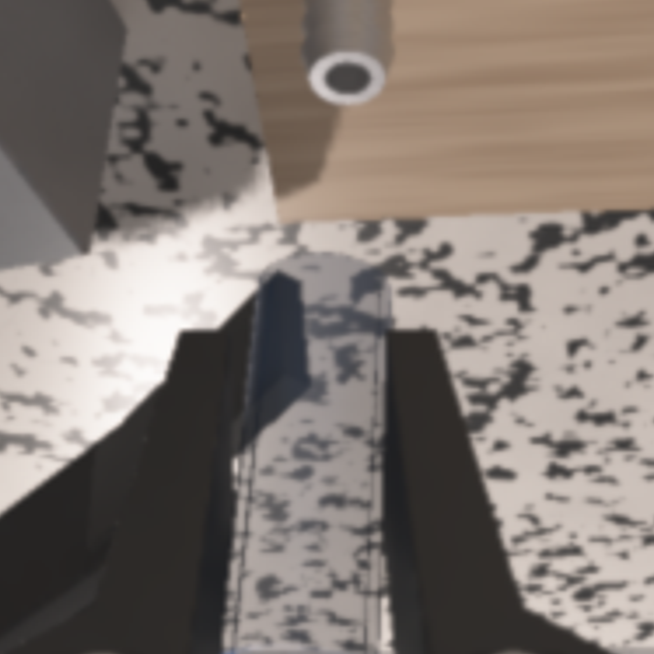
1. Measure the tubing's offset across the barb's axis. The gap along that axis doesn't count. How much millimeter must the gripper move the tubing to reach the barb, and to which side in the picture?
2.6 mm to the right
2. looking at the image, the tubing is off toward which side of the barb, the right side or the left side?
the left side
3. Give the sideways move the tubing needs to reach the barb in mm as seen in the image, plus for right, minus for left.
+2.6 mm
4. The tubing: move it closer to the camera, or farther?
Closer
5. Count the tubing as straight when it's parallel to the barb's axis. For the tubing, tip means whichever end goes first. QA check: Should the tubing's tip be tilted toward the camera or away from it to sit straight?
The tip should be tilted 3° away from the camera.
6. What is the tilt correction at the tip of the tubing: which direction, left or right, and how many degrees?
Left, 3°
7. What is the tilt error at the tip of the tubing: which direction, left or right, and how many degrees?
Right, 3°
